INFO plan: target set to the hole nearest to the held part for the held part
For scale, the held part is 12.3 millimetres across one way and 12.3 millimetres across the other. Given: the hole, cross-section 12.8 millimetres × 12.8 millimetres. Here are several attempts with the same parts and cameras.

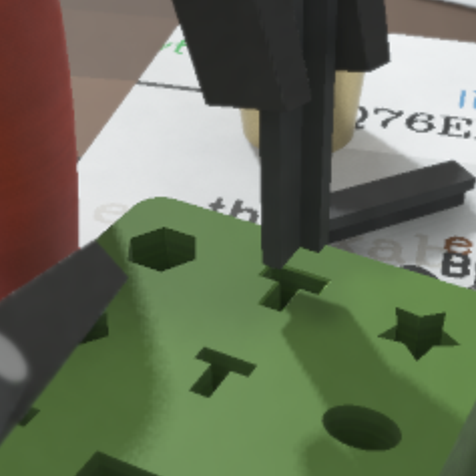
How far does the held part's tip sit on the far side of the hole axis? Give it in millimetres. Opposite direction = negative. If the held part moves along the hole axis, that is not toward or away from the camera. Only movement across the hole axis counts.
0.2
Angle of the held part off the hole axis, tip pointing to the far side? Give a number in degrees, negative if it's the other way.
0
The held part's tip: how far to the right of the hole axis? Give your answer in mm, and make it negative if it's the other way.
0.1
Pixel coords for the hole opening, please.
[285, 288]

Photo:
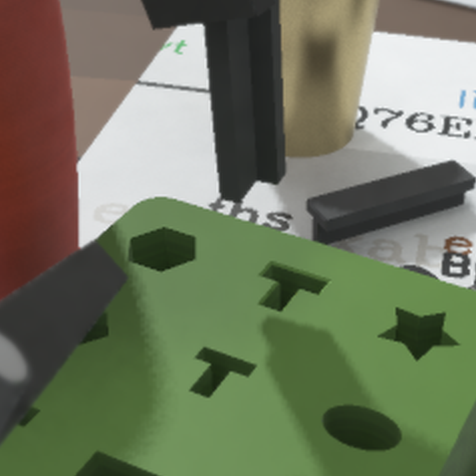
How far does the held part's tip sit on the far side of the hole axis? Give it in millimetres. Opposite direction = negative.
3.8
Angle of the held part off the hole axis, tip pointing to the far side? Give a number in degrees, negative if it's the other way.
-1
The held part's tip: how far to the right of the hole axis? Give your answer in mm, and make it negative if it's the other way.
-7.7
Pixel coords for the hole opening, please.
[285, 288]

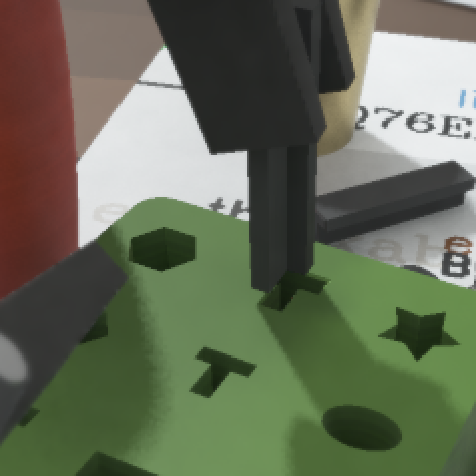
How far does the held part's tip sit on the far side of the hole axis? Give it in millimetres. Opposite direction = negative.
1.6
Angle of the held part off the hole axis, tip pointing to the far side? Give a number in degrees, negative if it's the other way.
0
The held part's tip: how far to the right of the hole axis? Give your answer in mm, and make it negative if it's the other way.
-2.3
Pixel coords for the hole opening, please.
[285, 288]
